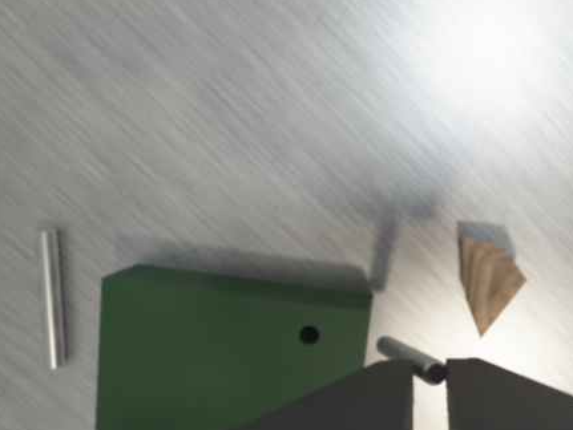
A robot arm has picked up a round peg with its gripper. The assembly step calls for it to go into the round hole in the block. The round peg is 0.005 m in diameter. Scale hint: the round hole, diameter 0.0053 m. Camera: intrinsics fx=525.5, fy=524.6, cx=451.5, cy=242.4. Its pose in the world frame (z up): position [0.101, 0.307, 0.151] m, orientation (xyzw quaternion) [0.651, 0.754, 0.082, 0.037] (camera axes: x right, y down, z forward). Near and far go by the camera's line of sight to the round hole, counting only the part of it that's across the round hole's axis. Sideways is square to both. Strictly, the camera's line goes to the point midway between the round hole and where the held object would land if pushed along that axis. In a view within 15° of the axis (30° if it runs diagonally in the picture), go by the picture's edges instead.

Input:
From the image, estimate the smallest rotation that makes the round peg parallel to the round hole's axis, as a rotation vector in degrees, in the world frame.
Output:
[16, 15, 0]

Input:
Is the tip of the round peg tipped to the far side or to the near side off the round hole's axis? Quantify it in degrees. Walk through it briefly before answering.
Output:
Tip at (385,345)
30 mm back along its center line: (419,364)
If it were straight, that would be at (374,398)
The difference has a component of 43.8 px to the near side
At about 4.65 px/mm, that's 43.8 / 4.65 = 9.4 mm
Its back end leans asin(9.4 / 30) = 18° that way, so its tip points to the far side
So: Far side, 18°

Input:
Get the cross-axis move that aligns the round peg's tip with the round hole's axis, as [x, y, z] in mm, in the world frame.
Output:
[1.3, -20.1, 0.0]

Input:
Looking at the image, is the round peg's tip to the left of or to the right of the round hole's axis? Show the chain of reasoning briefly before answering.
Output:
Tip at (385,345), round hole at (309,335)
Gap along the axis ≈ 3.7 mm
Pushed straight in, it lands at (386,339)
Its miss has a component of 72.8 px right
Scale that way ≈ 3.8 px/mm
Offset = 72.8 / 3.8 = 19.2 mm
So: Right

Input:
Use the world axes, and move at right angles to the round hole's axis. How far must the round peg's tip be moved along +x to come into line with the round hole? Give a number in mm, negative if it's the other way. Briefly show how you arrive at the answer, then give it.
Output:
Move right ≈ -19.2 mm, along [0.25, 0.97, 0.00]
Move to the far side ≈ 6.3 mm, along [0.97, -0.25, 0.00]
x: -19.2 × 0.25 + 6.3 × 0.97 = 1.3 mm
So: 1.3

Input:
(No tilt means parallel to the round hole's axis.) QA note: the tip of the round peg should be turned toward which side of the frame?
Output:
Right

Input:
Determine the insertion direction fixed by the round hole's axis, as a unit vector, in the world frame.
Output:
[0.00, 0.00, -1.00]
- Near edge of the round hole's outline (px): (312,326)
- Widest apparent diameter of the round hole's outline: 20 px
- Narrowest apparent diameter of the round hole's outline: 19 px
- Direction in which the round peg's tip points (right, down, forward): [-0.36, 0.05, 0.93]
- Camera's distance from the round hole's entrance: 14.6 cm
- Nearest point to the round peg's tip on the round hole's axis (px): (306,340)
